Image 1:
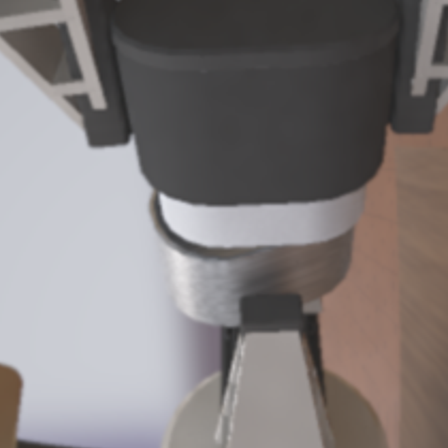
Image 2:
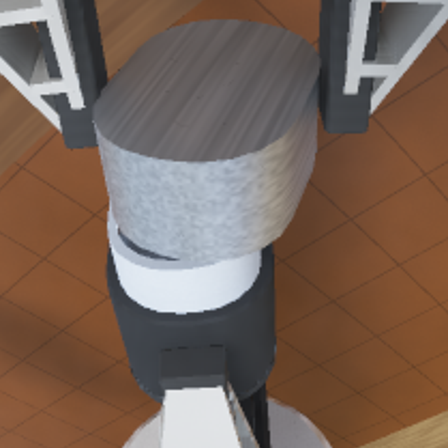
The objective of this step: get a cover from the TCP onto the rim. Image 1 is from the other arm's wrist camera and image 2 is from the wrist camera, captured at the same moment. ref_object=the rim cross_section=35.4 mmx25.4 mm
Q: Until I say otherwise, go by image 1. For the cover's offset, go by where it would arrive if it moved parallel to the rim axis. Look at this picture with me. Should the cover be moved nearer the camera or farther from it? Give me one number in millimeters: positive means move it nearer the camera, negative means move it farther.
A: +6.2 mm
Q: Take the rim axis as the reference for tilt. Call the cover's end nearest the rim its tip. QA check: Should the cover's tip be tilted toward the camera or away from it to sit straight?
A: The tip should be tilted 2° away from the camera.
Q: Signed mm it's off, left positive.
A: 1.8 mm
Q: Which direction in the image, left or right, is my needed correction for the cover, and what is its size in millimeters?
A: Right, 1.8 mm
